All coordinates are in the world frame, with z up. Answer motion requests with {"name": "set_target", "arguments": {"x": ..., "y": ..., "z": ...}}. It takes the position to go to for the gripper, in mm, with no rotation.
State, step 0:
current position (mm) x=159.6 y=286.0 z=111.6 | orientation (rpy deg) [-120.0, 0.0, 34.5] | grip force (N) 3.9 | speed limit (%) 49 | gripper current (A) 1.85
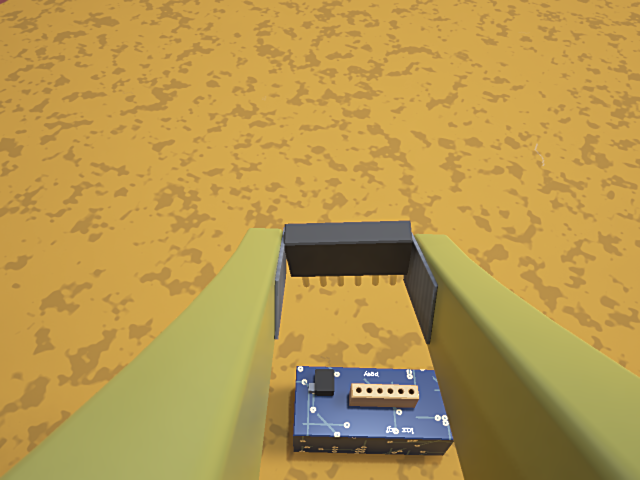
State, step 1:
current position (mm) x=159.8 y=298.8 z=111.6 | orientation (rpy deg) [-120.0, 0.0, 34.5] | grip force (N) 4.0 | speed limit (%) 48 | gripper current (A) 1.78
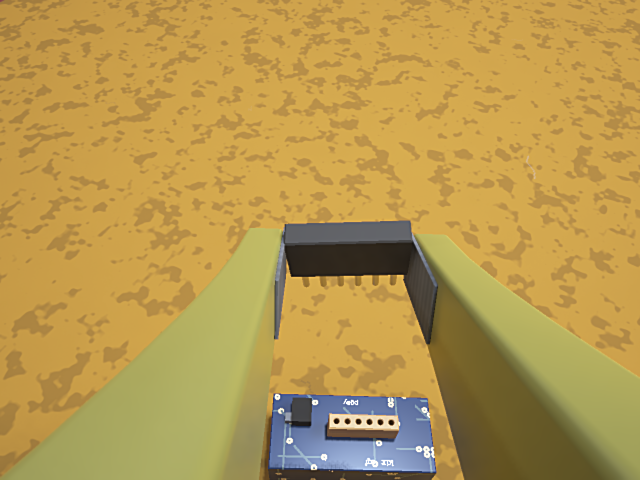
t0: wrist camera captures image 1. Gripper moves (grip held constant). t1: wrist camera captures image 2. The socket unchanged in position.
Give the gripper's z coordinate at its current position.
111.6
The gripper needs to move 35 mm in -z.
{"name": "set_target", "arguments": {"x": 159.8, "y": 298.8, "z": 76.6}}
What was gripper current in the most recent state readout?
1.78 A
